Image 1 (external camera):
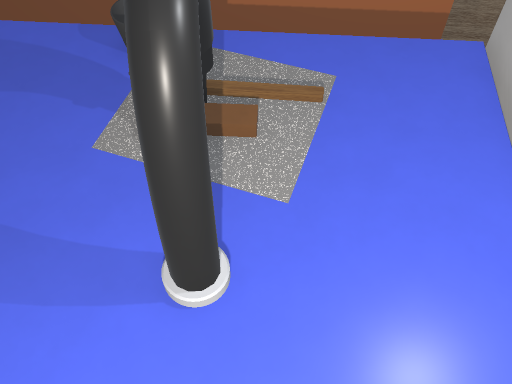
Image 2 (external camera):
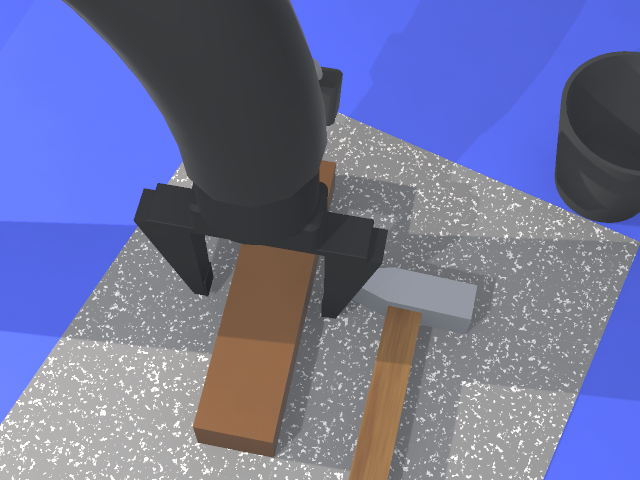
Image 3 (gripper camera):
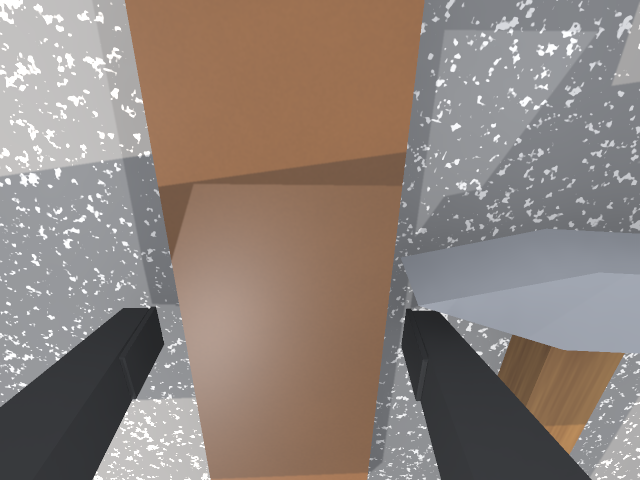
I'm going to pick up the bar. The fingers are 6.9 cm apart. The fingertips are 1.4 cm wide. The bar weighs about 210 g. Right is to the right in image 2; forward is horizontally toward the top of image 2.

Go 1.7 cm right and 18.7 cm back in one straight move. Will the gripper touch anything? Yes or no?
Yes
